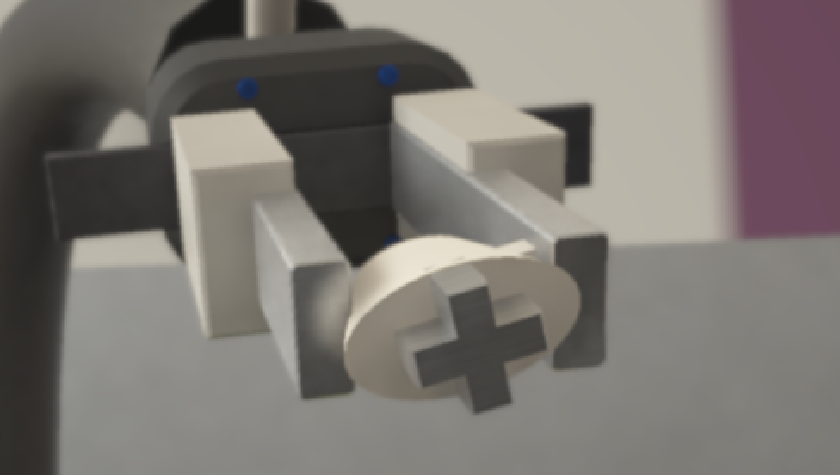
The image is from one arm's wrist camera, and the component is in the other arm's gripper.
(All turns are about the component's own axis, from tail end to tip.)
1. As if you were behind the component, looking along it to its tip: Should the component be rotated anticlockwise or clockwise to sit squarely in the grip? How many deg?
anticlockwise, 11.2°
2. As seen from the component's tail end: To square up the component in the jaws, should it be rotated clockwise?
no
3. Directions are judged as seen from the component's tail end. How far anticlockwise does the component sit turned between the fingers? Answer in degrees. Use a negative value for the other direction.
-11.2
